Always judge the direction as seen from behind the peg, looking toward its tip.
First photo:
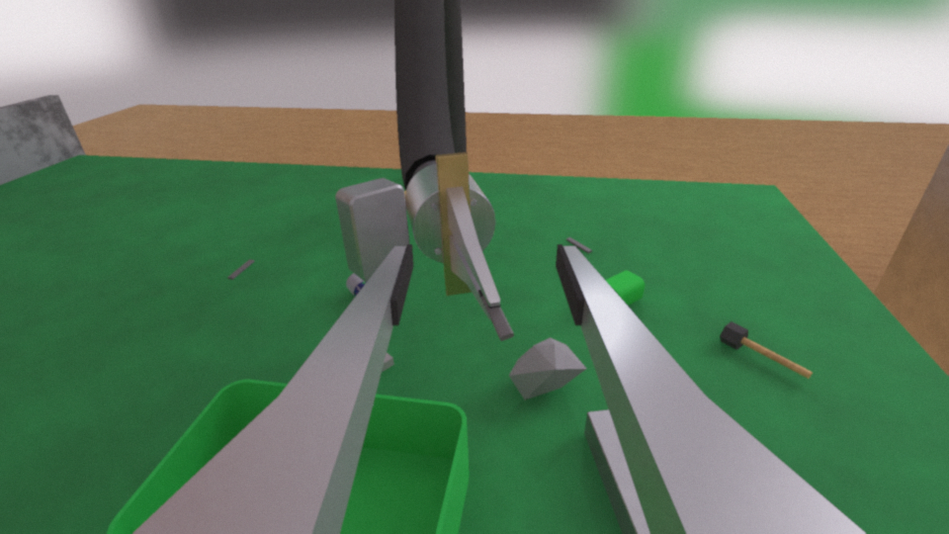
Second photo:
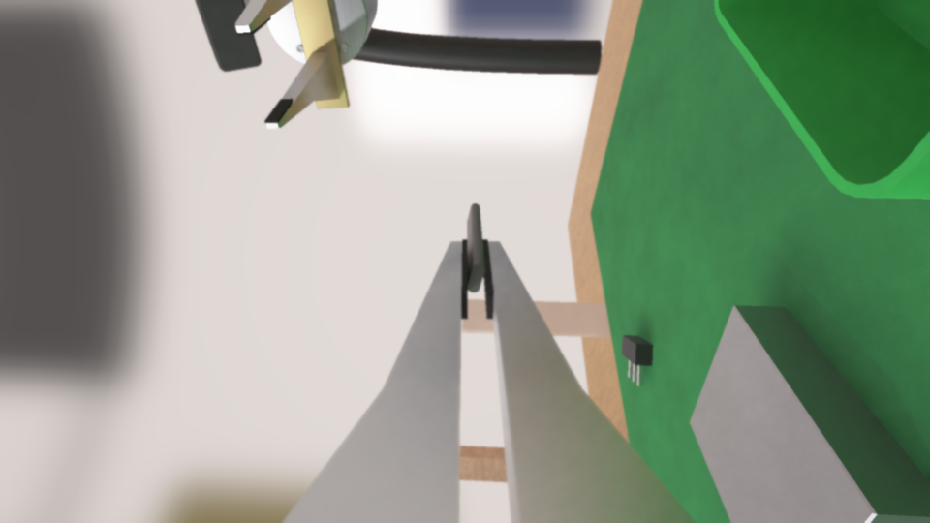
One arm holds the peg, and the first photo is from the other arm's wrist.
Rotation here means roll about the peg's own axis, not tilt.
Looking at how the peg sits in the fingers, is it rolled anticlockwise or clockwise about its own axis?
Clockwise

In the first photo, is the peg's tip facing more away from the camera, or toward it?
Toward
